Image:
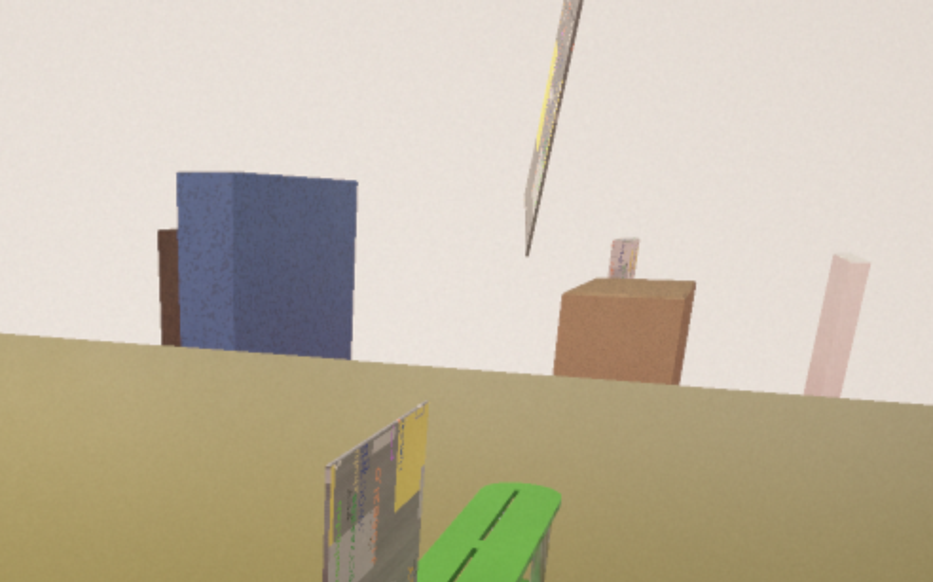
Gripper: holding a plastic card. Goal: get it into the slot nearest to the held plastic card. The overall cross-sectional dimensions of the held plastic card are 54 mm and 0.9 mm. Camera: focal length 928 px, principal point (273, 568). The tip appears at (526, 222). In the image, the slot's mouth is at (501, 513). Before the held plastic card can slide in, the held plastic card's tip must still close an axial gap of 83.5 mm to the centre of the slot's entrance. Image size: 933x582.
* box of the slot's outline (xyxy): [478, 490, 520, 540]
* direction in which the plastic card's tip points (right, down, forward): [-0.04, 0.78, 0.62]
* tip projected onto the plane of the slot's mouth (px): (497, 518)
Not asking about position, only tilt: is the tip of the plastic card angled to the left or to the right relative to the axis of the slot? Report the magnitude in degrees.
6° left
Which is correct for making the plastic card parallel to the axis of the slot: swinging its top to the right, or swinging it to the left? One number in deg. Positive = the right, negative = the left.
-6
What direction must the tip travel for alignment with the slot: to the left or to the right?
right
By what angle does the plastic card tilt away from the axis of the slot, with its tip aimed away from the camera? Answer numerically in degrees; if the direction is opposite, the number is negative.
16
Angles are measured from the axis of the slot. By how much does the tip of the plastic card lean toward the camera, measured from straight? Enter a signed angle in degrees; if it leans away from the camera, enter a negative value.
-16°
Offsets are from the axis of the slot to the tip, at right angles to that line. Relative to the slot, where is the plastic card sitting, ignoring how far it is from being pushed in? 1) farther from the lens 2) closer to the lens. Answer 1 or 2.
2
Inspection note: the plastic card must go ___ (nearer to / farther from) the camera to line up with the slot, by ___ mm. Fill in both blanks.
Farther from, 6 mm
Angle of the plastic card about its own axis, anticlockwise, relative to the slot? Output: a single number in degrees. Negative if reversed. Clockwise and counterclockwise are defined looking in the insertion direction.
13
